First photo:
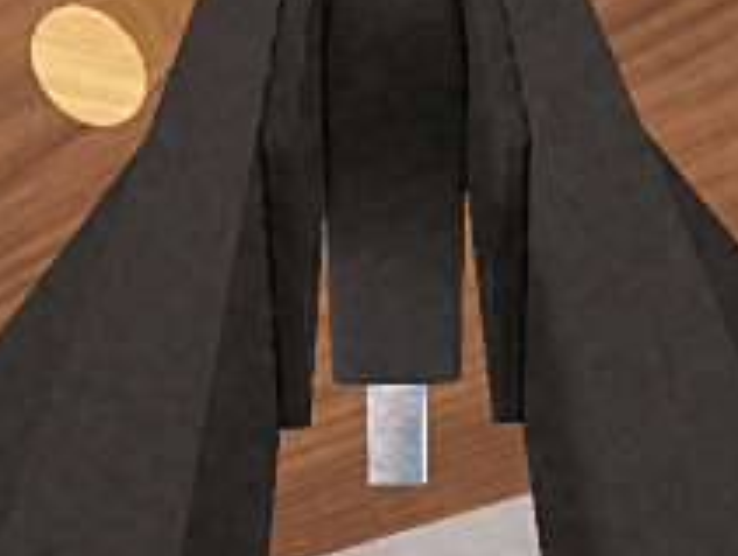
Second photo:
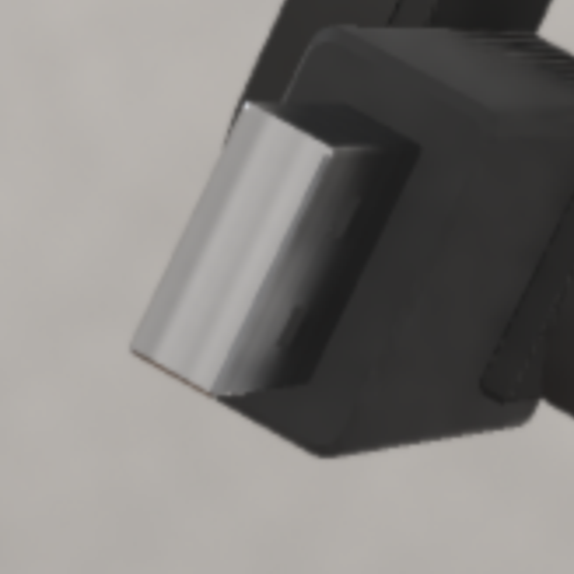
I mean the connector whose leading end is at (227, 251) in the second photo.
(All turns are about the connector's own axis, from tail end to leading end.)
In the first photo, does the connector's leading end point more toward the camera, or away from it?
away
